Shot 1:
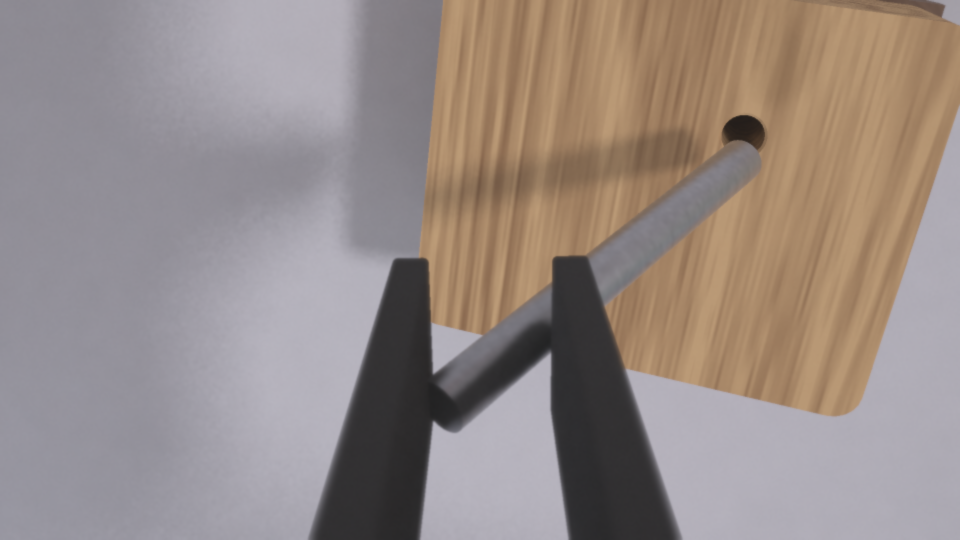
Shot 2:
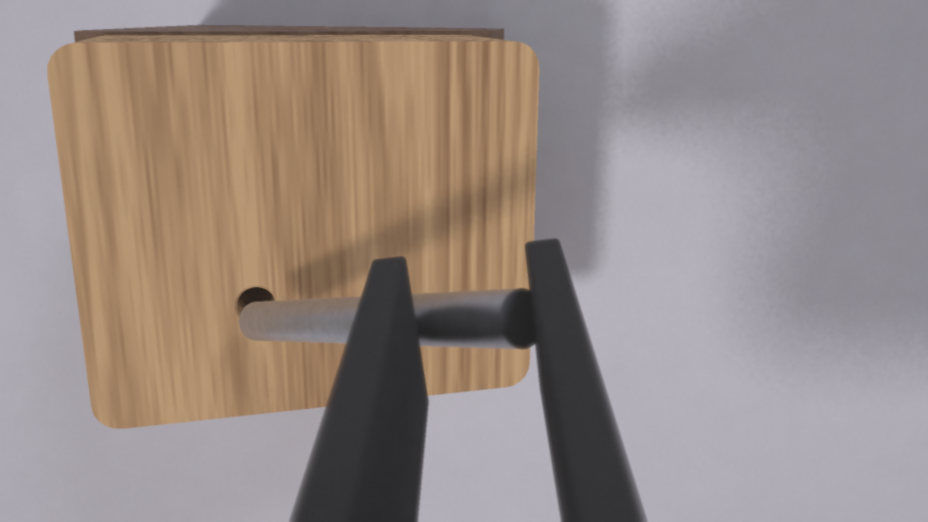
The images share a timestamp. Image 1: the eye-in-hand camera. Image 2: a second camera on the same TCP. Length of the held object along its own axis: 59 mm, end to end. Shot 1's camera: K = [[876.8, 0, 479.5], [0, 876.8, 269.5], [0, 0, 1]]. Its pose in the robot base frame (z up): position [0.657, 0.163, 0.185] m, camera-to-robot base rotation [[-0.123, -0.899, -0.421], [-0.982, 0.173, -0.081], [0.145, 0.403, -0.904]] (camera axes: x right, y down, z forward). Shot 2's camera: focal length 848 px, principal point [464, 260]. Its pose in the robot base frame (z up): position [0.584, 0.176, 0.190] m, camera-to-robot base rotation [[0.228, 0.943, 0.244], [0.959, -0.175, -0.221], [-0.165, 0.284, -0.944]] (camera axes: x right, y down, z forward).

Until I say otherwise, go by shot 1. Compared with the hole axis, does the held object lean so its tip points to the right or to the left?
Right
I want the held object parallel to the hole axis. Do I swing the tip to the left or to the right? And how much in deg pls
Left, 26.5°
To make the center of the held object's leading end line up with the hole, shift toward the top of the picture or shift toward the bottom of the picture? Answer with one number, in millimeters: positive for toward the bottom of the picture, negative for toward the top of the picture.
-1.1
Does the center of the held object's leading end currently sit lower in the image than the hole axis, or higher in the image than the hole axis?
Lower
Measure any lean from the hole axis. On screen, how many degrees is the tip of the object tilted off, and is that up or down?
13.6°, up
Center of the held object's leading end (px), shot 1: [741, 160]
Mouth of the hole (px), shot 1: [742, 136]
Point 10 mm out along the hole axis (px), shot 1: [742, 151]
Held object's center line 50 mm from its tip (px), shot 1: [500, 357]
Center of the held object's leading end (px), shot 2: [257, 321]
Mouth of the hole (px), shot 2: [256, 305]
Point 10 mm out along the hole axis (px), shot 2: [258, 327]
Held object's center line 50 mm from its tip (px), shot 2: [464, 319]
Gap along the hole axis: 10.3 mm
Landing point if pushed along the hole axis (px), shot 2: [255, 299]
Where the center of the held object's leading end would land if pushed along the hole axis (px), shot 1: [741, 143]
